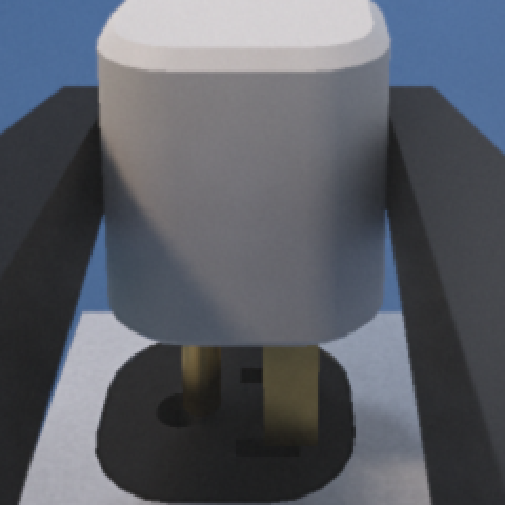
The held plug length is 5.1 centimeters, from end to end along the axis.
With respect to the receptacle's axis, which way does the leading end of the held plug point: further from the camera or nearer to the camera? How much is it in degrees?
0°

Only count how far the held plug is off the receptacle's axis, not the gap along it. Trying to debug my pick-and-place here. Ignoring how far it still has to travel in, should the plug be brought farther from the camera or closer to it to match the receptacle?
Farther

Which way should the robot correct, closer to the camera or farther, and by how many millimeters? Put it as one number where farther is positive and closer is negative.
+1 mm

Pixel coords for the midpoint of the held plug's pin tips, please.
(249, 405)

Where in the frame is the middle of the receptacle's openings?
(227, 409)

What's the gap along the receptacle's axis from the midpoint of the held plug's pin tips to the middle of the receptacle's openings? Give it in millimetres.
1 mm

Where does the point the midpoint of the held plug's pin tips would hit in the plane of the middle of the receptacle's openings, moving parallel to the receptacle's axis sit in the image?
(249, 414)
